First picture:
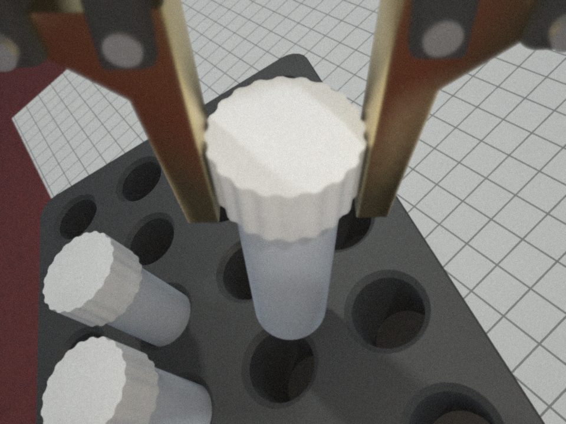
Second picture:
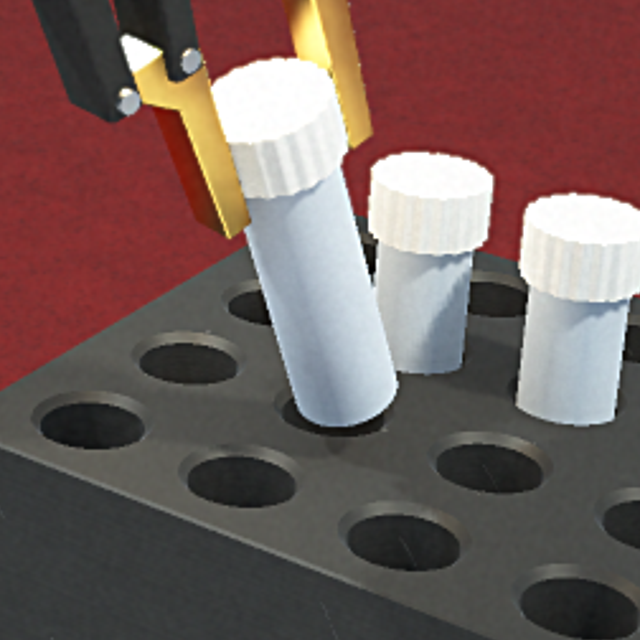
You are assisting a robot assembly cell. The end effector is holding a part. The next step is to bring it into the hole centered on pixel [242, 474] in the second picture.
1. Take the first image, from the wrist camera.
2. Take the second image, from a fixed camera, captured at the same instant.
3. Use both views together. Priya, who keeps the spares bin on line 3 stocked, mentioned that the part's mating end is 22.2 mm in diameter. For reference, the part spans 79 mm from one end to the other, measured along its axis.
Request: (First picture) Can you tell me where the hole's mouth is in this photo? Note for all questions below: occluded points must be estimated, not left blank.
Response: (385, 309)

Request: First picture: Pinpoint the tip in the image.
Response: (290, 305)

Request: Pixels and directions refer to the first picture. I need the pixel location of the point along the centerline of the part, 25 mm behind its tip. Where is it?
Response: (289, 271)

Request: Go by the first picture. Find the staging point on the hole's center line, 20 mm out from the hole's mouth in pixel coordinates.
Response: (369, 286)

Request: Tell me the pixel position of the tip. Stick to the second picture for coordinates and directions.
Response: (347, 394)

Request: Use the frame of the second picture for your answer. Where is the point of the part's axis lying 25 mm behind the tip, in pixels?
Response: (322, 307)

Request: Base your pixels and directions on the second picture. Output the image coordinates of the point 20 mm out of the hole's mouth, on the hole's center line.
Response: (247, 390)

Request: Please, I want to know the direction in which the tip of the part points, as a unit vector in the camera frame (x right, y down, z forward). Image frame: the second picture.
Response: [0.26, 0.79, 0.55]

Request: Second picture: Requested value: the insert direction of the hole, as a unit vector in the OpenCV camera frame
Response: [-0.04, 0.93, 0.37]

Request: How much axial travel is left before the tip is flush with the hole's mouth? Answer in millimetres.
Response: 12 mm

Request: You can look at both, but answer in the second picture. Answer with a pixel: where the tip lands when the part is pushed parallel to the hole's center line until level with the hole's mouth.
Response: (343, 444)

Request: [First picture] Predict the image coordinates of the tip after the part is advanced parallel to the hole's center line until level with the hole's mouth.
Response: (304, 318)

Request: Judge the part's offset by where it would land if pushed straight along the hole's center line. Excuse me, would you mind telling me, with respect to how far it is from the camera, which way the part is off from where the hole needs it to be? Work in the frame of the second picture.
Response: Too far from the camera

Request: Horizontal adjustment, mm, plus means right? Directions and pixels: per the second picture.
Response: -21 mm

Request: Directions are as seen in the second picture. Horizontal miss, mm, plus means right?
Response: 21 mm

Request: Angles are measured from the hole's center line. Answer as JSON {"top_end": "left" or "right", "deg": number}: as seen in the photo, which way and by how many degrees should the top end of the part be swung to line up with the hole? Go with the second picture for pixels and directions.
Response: {"top_end": "right", "deg": 15.8}

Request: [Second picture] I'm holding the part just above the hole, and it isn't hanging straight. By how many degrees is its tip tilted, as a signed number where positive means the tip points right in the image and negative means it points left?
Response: 15.8°

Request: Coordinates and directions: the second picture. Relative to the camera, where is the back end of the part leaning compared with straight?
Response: Toward the camera

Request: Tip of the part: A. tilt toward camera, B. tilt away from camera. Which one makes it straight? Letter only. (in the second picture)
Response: A
